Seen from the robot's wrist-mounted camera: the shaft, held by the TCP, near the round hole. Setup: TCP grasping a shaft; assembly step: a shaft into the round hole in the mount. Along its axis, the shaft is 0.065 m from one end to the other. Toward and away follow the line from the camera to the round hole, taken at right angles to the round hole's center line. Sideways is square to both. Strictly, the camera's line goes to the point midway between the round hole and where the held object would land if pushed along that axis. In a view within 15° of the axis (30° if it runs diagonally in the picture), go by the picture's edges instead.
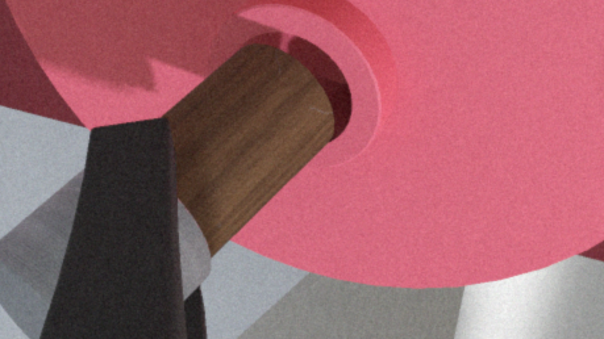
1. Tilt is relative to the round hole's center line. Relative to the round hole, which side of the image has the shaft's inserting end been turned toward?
Right
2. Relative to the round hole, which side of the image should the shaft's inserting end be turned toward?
Left
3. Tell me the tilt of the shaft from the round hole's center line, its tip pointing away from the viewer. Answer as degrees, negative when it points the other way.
-12
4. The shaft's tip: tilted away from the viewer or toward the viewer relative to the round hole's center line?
toward
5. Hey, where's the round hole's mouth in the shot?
(289,91)
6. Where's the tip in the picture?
(280,99)
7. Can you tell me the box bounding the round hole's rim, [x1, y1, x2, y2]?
[231, 32, 351, 146]
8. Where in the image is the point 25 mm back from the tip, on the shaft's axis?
(196,177)
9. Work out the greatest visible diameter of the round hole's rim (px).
133
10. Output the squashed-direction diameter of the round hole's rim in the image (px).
100
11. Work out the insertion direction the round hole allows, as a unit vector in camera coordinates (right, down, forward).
[0.54, -0.62, 0.57]
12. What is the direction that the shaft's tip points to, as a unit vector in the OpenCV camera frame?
[0.68, -0.63, 0.38]
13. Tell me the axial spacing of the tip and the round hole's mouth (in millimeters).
3
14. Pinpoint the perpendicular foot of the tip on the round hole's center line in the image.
(282,100)
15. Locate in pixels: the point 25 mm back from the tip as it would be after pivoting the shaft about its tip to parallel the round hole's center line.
(216,174)
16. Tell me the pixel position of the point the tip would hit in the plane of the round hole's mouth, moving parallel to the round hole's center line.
(287,90)
